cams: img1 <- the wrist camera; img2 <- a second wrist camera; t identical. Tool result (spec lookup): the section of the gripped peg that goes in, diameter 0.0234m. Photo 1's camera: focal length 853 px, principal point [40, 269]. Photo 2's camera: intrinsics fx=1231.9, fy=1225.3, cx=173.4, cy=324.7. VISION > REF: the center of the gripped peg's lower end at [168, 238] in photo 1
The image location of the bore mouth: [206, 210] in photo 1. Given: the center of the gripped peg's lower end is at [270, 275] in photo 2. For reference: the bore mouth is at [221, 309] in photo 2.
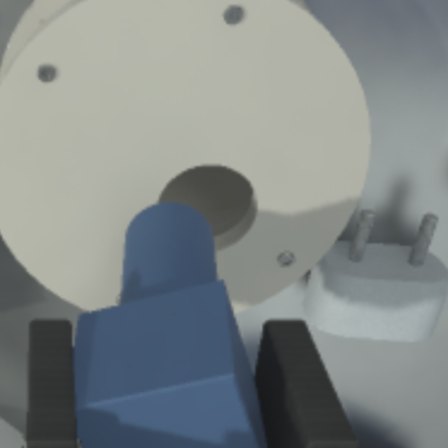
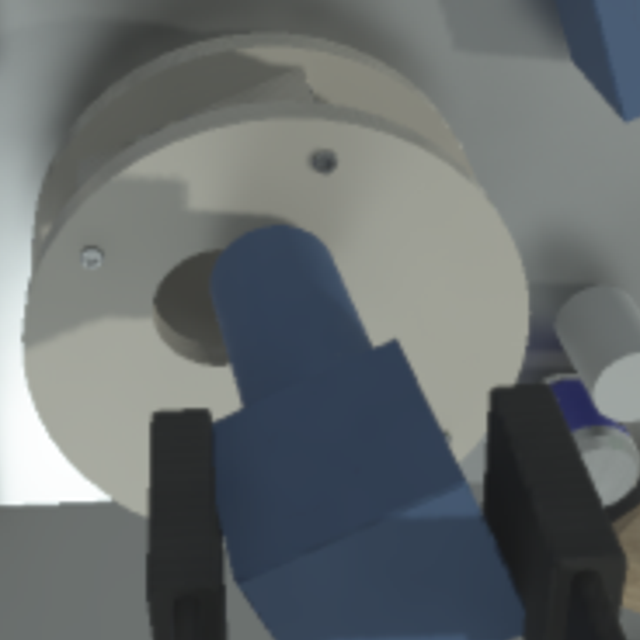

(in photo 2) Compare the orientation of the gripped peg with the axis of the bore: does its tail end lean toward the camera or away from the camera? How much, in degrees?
Away, 1 deg
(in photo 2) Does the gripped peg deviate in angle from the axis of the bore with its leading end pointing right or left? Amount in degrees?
Left, 4 deg
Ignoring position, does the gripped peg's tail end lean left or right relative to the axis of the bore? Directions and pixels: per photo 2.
Right
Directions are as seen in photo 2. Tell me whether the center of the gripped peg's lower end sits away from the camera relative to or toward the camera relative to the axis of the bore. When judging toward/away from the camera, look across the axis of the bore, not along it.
Toward
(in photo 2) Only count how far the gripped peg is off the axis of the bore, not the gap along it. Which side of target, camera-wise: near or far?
Near.
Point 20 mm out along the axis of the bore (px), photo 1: [216, 249]
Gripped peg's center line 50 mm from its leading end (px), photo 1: [170, 349]
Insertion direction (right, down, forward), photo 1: [0.04, -0.54, 0.84]
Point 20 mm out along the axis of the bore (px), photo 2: [230, 369]
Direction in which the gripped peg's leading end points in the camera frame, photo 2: [-0.12, -0.55, 0.82]
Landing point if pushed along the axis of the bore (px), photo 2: [269, 270]
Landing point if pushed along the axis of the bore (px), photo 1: [168, 234]
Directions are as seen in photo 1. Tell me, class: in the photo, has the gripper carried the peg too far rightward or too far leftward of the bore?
It has carried it too far leftward.
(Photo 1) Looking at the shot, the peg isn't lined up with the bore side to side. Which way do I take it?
Right
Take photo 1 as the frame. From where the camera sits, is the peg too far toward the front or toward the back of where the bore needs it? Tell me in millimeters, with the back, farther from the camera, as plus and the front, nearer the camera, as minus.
+5 mm
